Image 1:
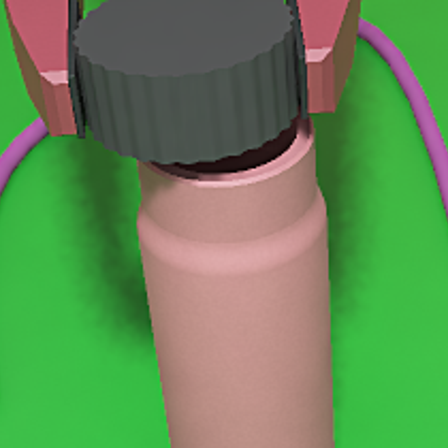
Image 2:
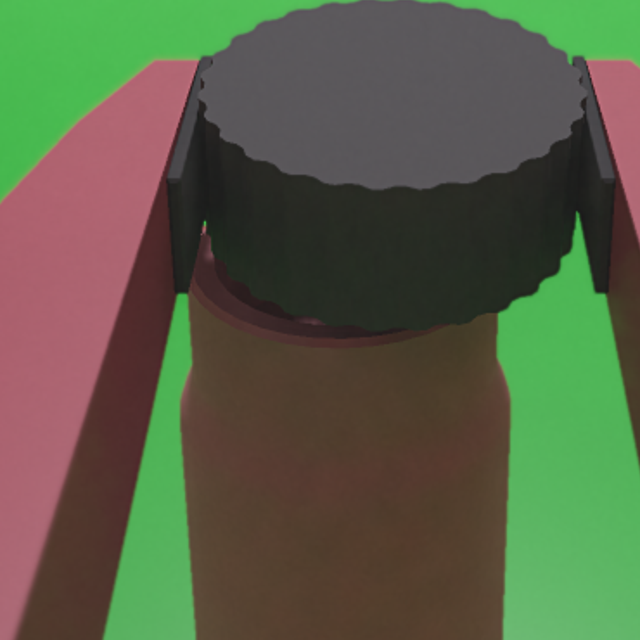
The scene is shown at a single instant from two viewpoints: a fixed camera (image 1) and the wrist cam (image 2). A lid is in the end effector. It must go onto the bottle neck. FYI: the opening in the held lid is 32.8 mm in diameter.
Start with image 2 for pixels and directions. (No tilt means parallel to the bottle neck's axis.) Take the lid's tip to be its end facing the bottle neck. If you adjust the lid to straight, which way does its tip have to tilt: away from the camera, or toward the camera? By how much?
Toward the camera, 5 degrees
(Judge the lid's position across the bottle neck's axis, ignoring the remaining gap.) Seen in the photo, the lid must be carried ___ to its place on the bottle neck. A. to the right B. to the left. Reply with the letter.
B
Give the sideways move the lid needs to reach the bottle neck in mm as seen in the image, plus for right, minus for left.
-4.9 mm
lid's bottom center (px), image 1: (193, 110)
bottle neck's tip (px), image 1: (223, 131)
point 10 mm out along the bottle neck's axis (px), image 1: (219, 80)
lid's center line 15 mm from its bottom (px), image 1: (183, 28)
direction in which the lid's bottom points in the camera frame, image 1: [0.06, 0.73, 0.68]
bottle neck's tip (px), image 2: (343, 253)
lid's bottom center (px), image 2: (391, 216)
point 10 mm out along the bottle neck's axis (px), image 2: (341, 167)
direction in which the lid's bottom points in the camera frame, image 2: [-0.01, 0.86, 0.51]
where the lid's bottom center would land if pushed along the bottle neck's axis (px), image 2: (391, 255)
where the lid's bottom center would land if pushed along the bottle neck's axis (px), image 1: (196, 132)
